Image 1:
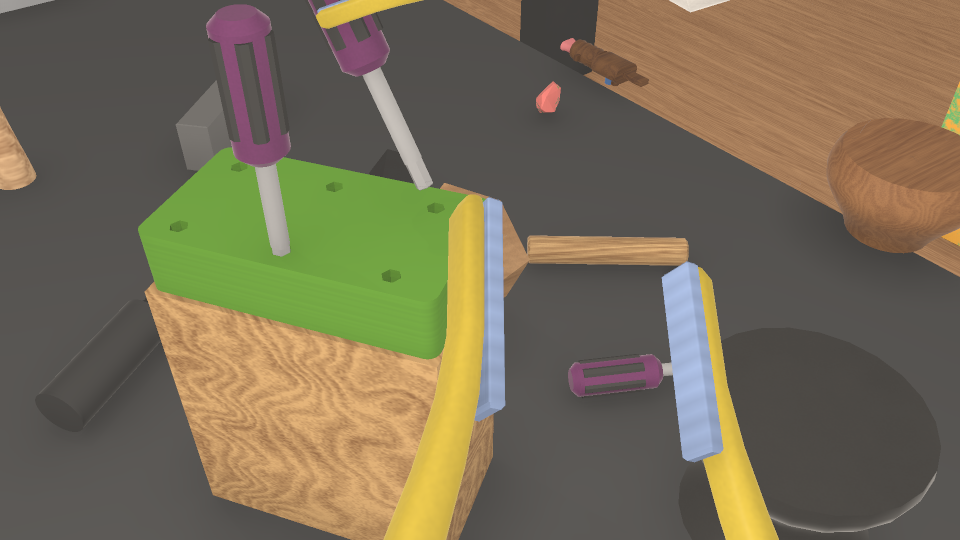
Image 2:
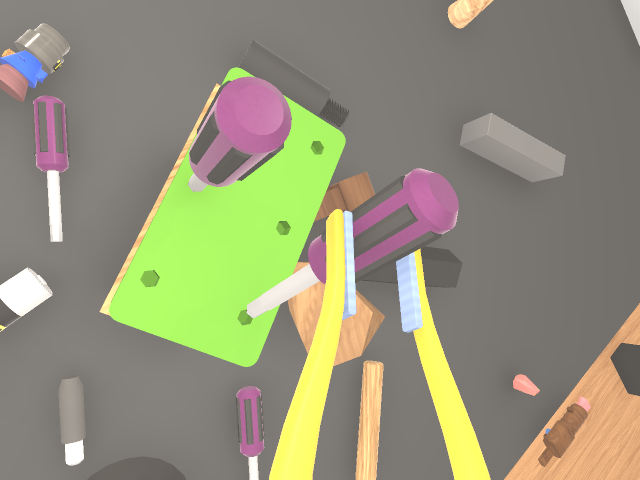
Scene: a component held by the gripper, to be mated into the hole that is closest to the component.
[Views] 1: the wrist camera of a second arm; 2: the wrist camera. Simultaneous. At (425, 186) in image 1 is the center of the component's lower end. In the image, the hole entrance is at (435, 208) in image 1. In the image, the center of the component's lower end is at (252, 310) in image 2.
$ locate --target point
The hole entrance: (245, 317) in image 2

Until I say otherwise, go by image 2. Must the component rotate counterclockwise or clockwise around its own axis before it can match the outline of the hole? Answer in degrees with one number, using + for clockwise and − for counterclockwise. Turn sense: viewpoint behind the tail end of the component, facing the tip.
+12.9
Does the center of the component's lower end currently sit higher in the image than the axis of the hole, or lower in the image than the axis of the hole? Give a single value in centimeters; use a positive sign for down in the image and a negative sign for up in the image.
-0.31
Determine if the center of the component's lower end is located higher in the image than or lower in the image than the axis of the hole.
Higher
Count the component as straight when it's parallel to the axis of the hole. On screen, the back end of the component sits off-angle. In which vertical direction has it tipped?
Up
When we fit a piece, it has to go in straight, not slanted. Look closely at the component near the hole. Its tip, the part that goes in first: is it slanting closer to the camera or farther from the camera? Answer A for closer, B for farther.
A
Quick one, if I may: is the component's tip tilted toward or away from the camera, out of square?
Toward
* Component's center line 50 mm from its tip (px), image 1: (360, 48)
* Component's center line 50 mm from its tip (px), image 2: (339, 257)
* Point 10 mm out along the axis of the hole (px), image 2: (252, 319)
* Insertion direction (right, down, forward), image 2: [-0.42, 0.07, 0.90]
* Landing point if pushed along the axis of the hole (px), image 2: (246, 308)
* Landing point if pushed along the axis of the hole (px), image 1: (426, 208)
